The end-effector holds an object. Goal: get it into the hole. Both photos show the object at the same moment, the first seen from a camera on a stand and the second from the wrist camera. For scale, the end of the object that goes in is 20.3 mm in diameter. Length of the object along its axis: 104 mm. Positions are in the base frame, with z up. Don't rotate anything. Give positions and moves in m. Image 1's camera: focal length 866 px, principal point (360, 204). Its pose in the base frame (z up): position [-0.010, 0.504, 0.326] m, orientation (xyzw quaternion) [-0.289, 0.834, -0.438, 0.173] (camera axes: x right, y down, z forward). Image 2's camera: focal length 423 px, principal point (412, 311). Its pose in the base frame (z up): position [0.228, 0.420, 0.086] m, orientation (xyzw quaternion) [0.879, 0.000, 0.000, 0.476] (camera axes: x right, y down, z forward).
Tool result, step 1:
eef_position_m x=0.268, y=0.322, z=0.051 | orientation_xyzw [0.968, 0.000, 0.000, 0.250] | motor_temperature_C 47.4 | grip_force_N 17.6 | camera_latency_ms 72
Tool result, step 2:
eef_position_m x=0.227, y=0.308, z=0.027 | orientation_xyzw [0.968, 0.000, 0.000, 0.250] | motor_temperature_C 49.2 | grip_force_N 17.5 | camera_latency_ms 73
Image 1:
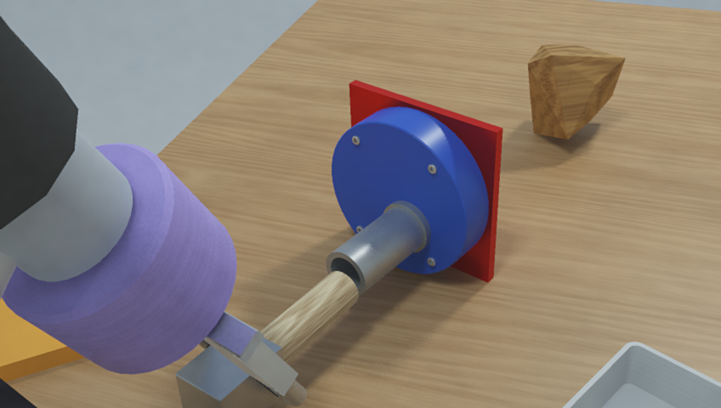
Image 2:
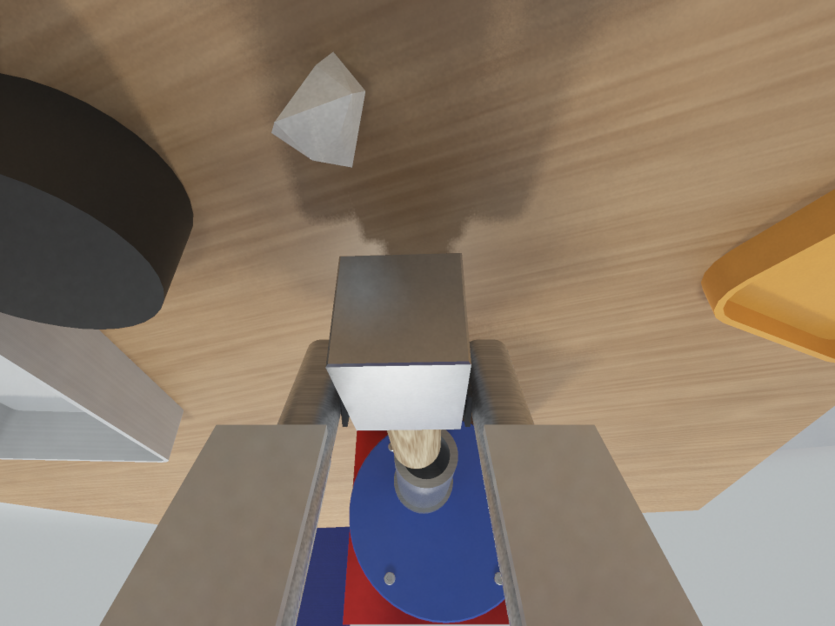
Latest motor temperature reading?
49.2 C
